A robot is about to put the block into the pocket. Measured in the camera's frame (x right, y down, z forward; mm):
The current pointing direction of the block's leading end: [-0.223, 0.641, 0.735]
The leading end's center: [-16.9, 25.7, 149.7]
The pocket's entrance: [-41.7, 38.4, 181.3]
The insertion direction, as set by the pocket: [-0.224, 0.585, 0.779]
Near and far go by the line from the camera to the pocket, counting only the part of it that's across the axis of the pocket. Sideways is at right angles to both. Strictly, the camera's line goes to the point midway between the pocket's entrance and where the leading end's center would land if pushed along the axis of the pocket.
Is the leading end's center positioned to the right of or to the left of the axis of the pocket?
Right
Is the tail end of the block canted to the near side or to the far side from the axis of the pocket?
Far side
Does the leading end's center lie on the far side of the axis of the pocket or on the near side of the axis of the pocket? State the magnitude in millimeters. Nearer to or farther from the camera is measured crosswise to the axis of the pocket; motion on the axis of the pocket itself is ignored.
Near side, 7.6 mm
